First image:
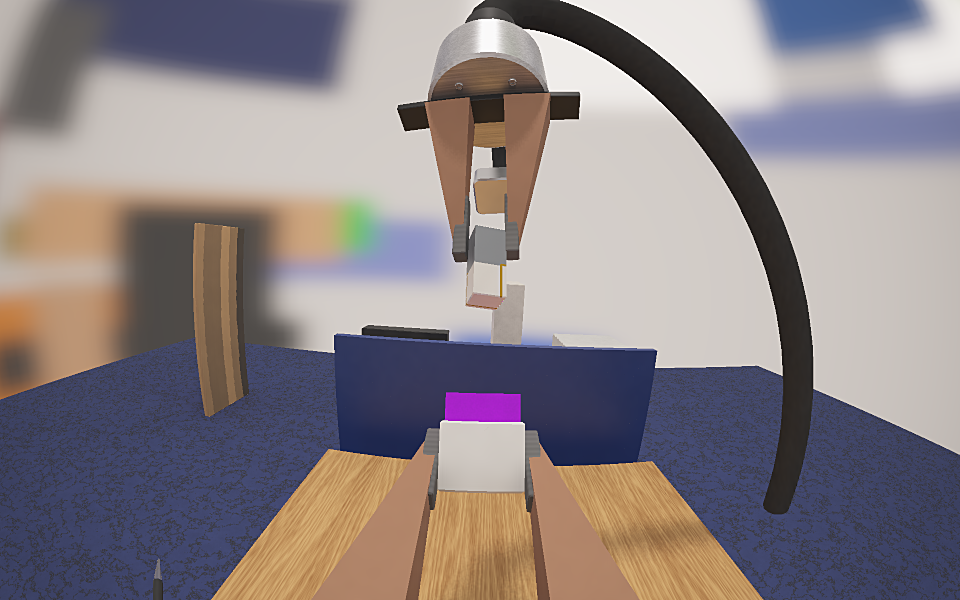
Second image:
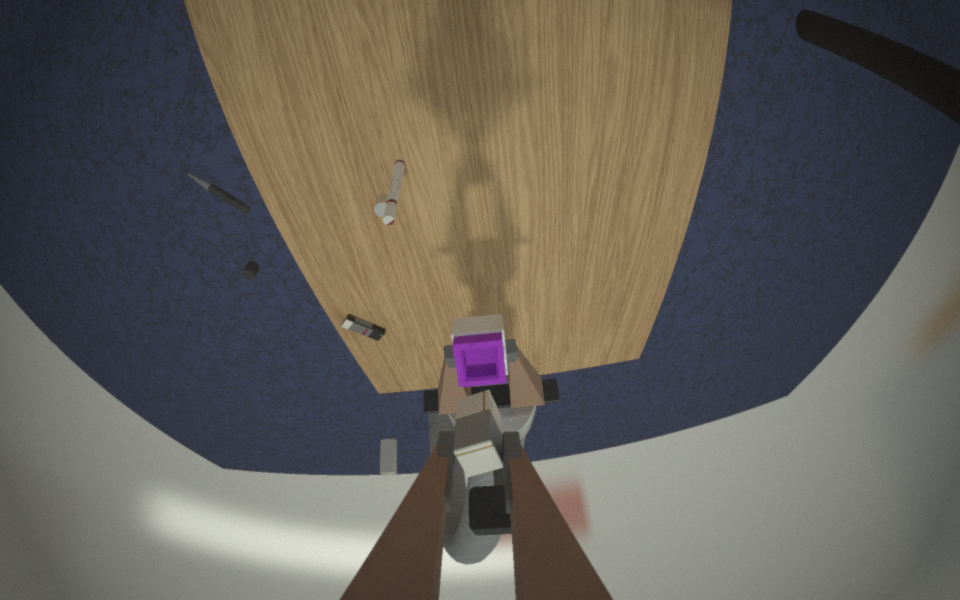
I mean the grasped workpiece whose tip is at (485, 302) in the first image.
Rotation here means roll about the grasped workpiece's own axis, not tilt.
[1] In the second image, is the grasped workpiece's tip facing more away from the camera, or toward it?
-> away

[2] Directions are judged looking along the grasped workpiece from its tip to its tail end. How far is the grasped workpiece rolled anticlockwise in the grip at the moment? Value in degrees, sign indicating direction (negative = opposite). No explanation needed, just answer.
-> -22

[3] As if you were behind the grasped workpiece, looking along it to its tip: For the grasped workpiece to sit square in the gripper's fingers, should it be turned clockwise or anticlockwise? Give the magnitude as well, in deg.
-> 22° clockwise
